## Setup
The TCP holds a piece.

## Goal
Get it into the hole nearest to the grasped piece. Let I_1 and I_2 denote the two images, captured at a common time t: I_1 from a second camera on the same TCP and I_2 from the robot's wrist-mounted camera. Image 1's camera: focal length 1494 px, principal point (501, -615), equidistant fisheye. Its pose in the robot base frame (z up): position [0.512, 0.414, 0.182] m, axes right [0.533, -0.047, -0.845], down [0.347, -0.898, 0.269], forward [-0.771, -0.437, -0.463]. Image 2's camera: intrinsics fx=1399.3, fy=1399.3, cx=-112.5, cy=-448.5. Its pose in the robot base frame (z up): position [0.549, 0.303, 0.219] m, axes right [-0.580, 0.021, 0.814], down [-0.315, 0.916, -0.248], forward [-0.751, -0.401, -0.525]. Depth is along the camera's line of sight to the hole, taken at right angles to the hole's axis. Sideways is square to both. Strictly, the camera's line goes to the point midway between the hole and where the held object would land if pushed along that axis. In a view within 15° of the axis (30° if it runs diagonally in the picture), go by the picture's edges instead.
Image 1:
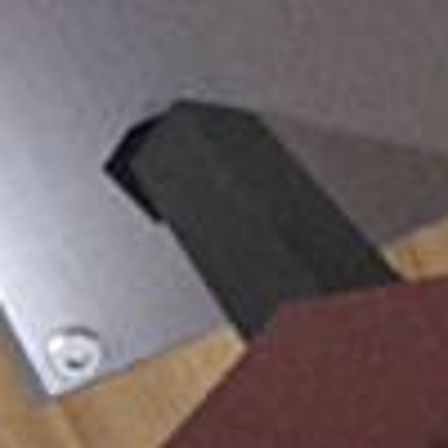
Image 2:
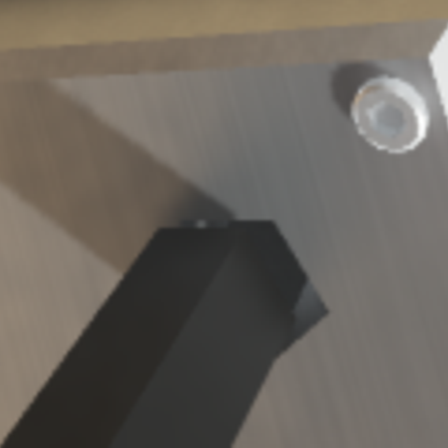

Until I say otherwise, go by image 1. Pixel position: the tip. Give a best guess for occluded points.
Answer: (197, 152)
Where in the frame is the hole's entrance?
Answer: (175, 160)
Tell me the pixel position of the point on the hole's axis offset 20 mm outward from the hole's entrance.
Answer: (253, 266)
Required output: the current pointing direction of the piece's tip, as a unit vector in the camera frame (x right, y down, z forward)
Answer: [-0.47, 0.04, 0.88]
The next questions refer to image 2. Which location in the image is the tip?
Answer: (220, 286)
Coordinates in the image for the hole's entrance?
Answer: (245, 284)
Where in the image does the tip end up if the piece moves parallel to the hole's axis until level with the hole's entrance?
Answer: (221, 283)
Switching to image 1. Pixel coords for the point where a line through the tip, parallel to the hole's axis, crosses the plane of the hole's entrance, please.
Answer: (196, 151)
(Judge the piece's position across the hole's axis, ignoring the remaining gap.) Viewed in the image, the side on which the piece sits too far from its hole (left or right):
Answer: Right
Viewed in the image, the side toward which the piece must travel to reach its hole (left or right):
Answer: Left
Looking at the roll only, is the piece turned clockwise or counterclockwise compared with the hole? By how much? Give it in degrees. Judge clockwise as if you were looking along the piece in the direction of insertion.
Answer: 0 degrees
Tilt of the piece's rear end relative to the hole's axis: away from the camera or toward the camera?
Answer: Away
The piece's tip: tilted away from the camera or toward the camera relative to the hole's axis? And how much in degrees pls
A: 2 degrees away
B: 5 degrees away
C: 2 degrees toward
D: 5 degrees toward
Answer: C
